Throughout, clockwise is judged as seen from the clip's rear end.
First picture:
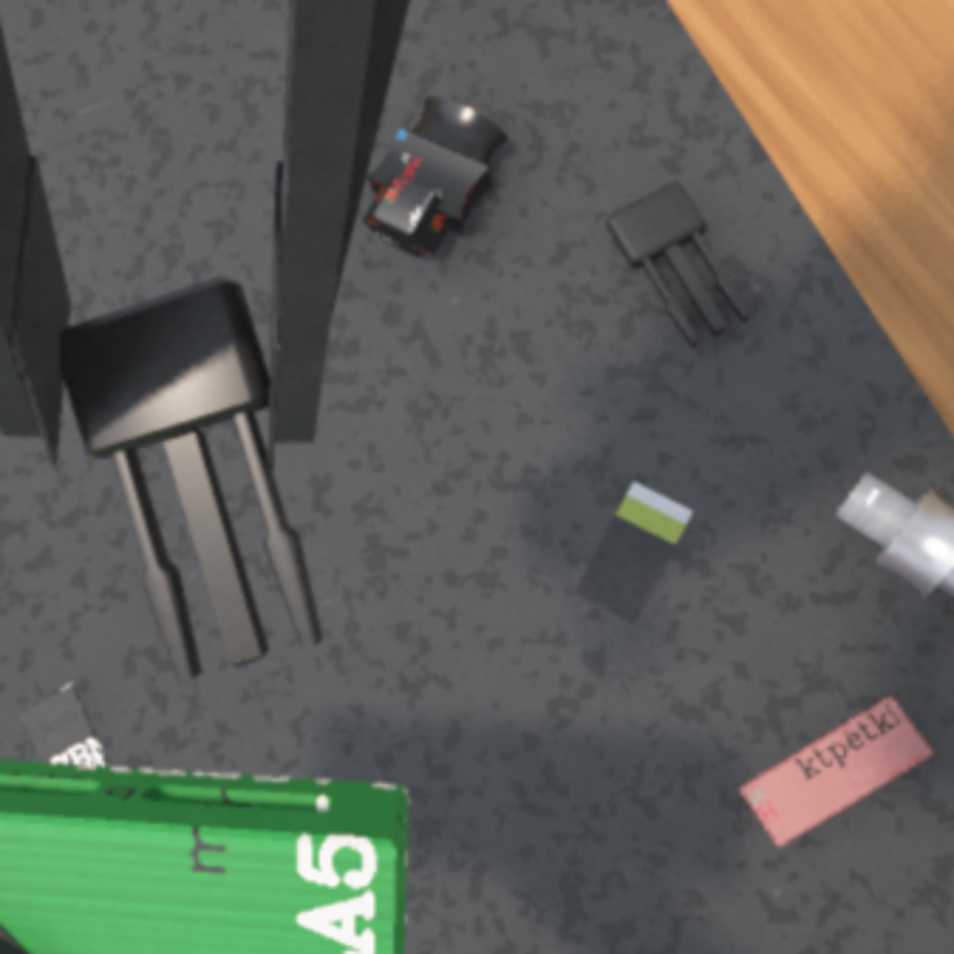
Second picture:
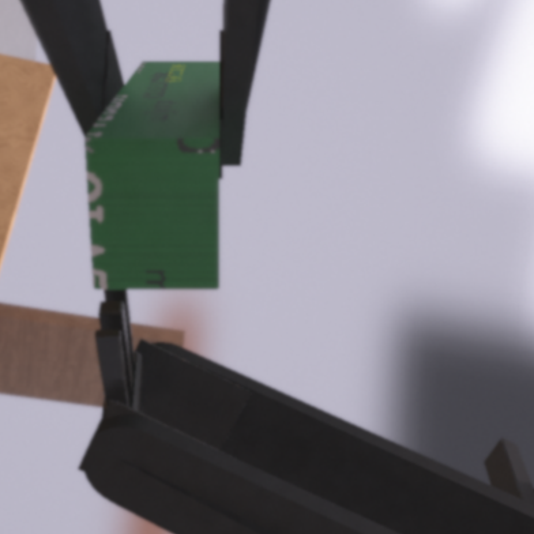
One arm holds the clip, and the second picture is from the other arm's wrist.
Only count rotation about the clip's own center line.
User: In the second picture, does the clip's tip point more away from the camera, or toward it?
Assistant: Toward
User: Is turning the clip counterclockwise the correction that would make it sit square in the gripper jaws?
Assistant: Yes
